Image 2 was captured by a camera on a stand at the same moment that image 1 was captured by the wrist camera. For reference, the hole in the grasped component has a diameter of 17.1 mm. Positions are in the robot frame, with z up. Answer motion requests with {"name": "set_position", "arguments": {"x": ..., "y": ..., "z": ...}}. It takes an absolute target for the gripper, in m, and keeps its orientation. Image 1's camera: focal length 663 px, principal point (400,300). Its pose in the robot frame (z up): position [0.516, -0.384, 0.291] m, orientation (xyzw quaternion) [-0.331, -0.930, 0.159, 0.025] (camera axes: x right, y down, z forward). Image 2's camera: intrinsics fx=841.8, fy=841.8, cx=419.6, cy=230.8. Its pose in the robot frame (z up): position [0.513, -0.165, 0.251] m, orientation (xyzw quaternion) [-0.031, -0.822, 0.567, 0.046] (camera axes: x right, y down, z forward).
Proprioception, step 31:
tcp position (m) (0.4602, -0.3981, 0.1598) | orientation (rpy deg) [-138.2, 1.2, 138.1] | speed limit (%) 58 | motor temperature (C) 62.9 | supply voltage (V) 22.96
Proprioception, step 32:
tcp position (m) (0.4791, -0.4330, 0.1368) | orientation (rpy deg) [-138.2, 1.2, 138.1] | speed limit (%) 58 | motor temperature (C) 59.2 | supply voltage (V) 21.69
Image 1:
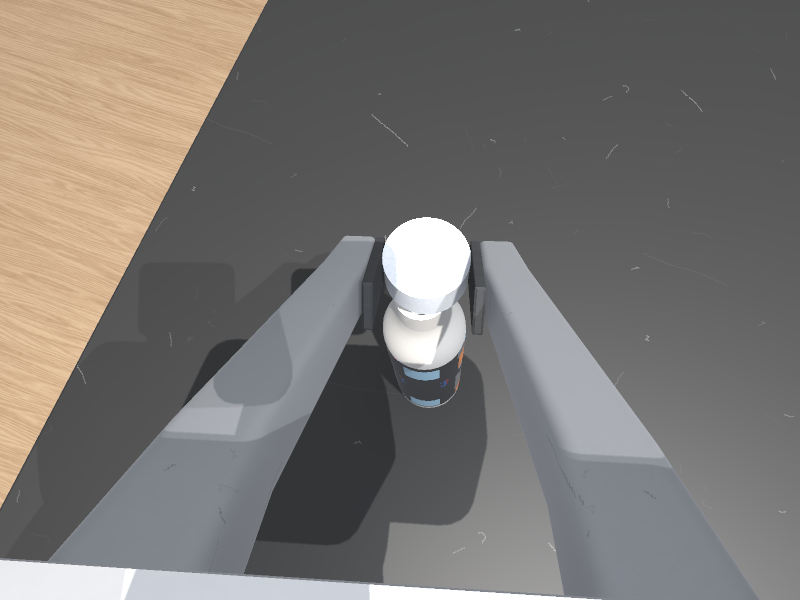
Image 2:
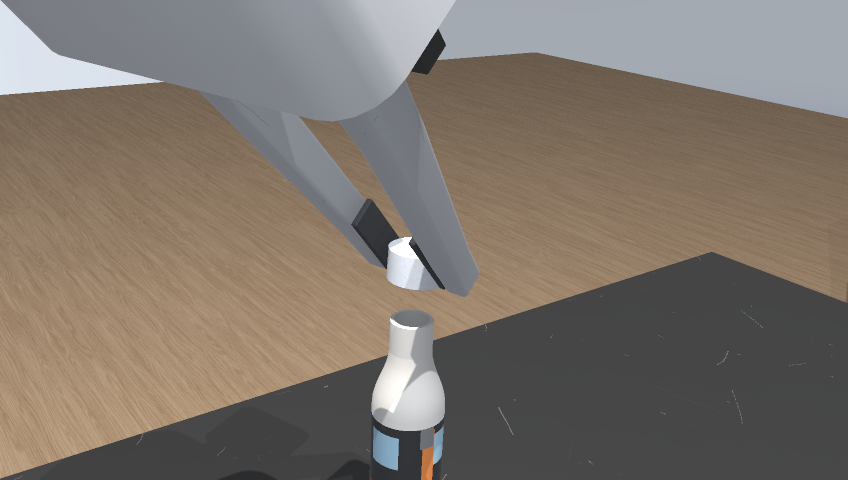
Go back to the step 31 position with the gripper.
{"name": "set_position", "arguments": {"x": 0.4602, "y": -0.3981, "z": 0.1598}}
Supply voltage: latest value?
21.69 V
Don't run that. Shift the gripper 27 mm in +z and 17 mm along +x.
{"name": "set_position", "arguments": {"x": 0.4961, "y": -0.4330, "z": 0.1638}}
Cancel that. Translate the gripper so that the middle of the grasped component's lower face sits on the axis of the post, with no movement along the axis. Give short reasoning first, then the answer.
Now at (0.4791, -0.4330, 0.1368)
Move by (0.0008, -0.0018, 0.0000)
x: 0.4791 + 0.0008 = 0.4799
y: -0.4330 - 0.0018 = -0.4348
z: 0.1368 + 0.0000 = 0.1368
Answer: {"name": "set_position", "arguments": {"x": 0.4799, "y": -0.4348, "z": 0.1368}}
